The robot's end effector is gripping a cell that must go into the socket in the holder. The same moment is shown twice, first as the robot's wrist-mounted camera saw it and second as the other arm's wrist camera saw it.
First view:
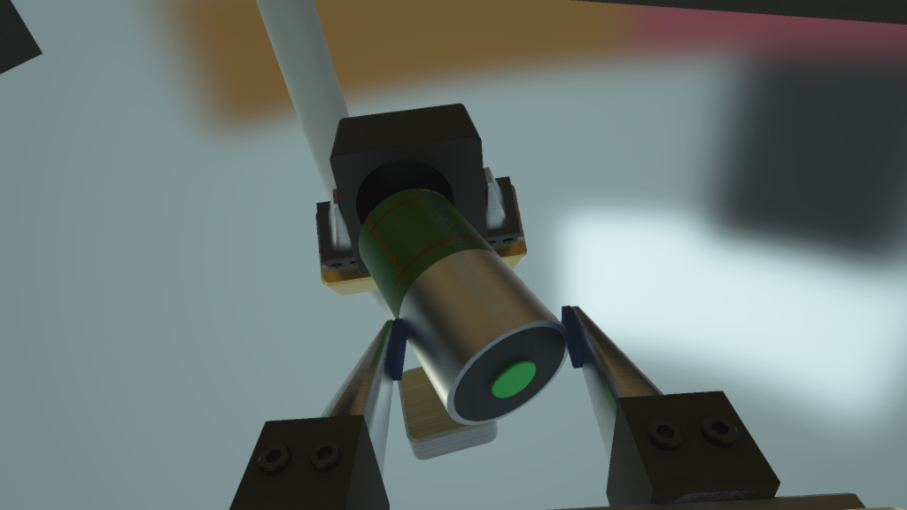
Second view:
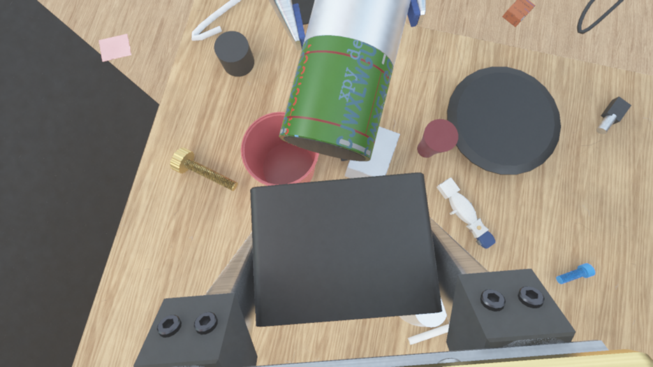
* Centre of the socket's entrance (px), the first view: [405, 205]
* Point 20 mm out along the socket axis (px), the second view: [324, 138]
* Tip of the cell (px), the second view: [324, 149]

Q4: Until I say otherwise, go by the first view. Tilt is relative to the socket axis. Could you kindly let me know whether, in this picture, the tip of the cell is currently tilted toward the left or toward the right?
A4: The tip is tilted toward the left.

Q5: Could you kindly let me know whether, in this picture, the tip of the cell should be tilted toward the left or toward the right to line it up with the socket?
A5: The tip should be tilted toward the right.

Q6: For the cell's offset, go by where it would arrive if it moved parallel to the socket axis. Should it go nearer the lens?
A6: Yes

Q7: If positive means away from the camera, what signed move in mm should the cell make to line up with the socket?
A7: -2.1 mm
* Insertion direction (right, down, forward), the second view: [0.08, 0.98, -0.18]
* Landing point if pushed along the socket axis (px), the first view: [406, 211]
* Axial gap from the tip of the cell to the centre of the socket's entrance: 15.3 mm

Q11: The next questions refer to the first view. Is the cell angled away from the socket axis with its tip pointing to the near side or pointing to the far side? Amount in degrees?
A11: Near side, 6 degrees

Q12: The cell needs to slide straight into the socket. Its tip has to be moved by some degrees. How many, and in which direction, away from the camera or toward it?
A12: 6 degrees, away from the camera.
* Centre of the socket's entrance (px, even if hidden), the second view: [328, 193]
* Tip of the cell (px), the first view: [408, 234]
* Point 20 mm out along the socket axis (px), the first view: [408, 236]
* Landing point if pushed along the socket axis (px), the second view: [328, 192]
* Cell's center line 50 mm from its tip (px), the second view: [359, 15]
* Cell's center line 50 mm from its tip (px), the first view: [487, 343]
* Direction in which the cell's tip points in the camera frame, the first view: [-0.46, -0.56, 0.69]

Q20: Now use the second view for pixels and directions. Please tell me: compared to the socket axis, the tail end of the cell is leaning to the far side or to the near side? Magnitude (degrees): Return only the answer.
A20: Near side, 8 degrees
